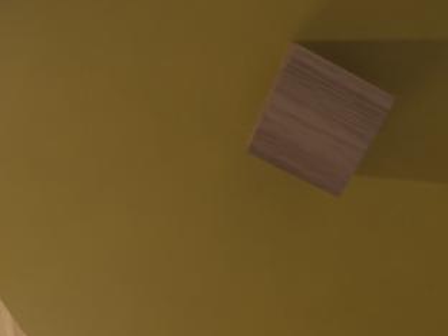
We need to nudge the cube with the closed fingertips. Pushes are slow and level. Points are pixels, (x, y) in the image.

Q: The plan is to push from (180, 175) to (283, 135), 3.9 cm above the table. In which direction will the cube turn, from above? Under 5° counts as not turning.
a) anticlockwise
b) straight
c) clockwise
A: b
